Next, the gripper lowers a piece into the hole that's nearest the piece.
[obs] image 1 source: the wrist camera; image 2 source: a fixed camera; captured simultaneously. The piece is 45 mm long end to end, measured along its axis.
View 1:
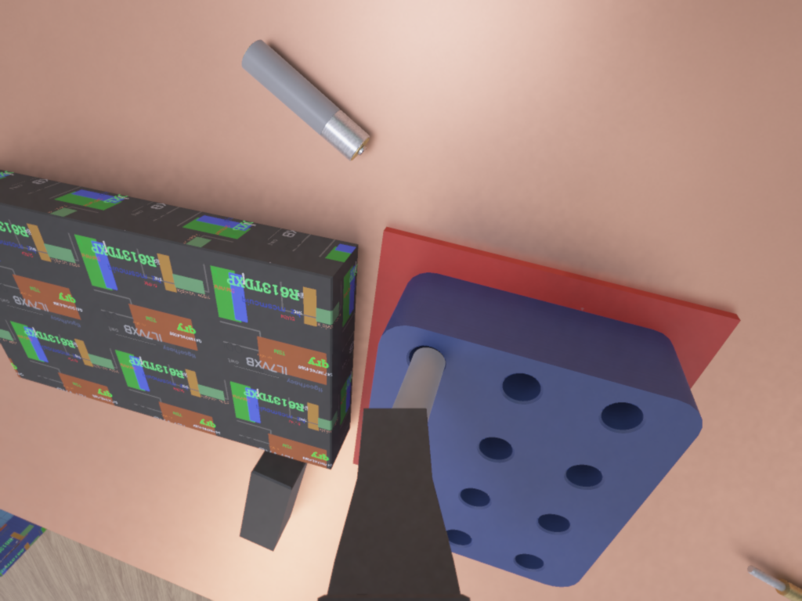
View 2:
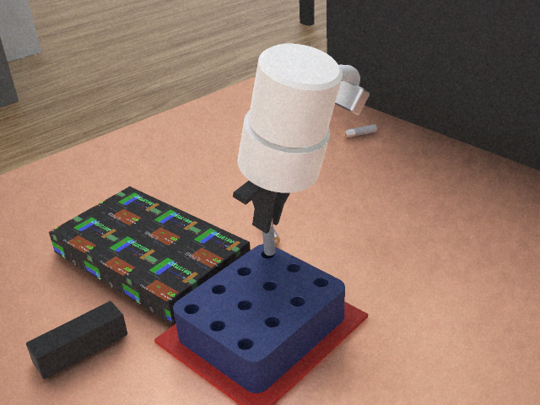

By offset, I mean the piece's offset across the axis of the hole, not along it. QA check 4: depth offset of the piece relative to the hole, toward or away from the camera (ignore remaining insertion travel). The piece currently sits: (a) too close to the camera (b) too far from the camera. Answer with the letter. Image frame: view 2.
b

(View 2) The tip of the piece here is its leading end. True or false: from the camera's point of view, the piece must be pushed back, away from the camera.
False

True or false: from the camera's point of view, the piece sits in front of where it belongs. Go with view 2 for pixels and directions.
False

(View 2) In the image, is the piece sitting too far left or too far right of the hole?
Right

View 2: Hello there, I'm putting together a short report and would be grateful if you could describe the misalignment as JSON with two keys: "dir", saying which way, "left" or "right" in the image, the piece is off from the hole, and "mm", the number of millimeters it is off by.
{"dir": "right", "mm": 2.1}
